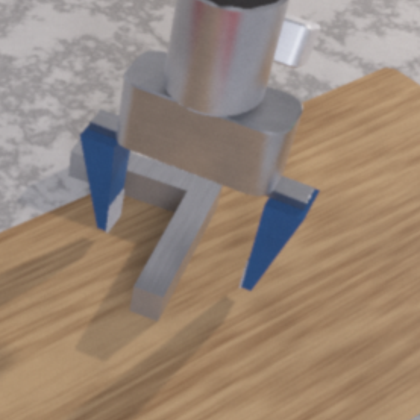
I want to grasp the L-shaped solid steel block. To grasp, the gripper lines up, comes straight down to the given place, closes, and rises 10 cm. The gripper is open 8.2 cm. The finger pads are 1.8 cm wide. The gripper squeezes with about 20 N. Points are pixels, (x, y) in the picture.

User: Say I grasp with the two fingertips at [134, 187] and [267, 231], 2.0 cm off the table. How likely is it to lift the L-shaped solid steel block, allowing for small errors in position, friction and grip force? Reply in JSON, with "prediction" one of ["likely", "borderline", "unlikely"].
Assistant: {"prediction": "borderline"}
